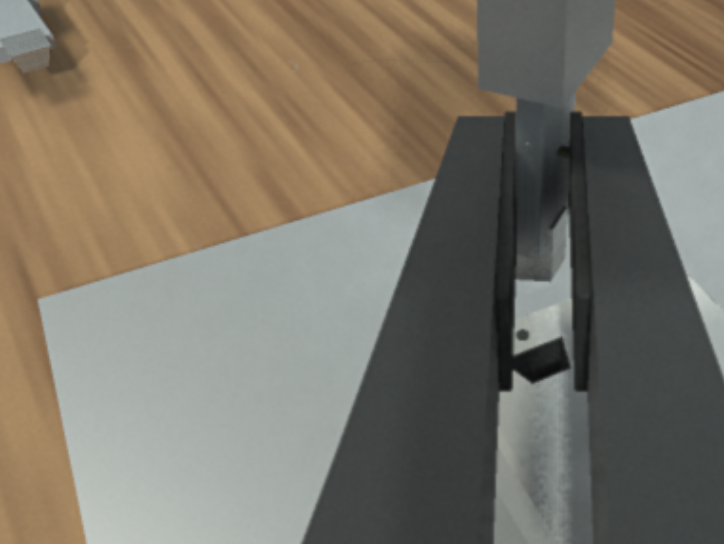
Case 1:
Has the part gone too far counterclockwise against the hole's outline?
Yes
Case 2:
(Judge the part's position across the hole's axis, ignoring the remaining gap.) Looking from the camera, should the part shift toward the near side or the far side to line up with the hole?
Near side
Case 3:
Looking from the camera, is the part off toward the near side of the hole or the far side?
Far side
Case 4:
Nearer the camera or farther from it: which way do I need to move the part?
Nearer the camera.
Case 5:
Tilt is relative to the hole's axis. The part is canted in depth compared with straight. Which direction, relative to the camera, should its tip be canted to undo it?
Away from the camera
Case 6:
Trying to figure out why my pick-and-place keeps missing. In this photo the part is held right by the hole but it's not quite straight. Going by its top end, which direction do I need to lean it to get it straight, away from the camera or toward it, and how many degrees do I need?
Toward the camera, 2°
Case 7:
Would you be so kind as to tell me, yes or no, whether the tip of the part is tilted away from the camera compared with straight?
No
